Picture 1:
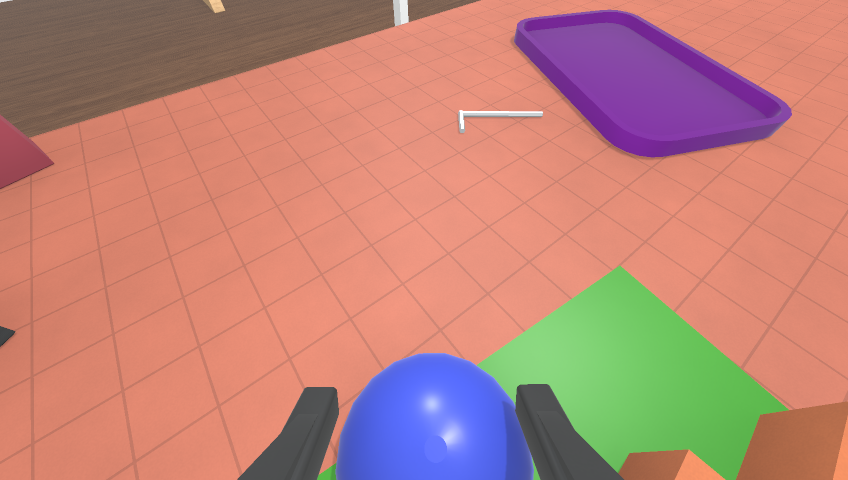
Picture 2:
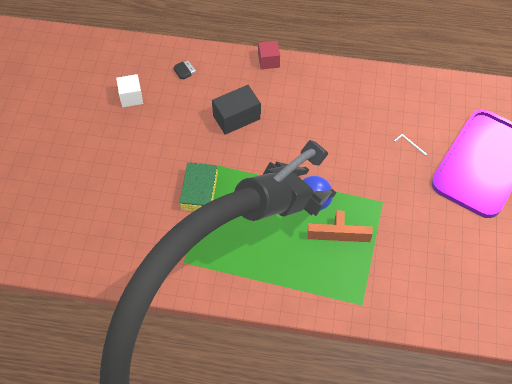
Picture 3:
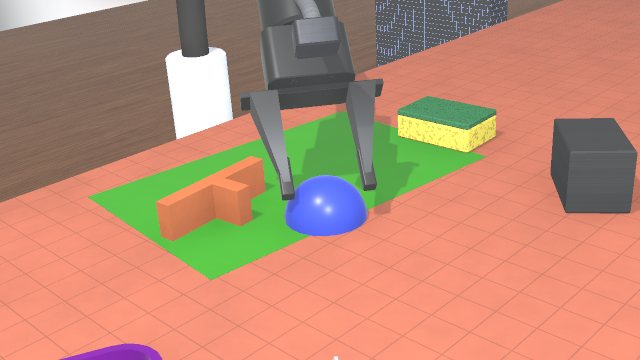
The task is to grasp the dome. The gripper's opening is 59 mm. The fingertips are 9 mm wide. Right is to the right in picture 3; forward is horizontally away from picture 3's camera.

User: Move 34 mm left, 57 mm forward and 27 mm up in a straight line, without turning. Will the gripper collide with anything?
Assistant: No
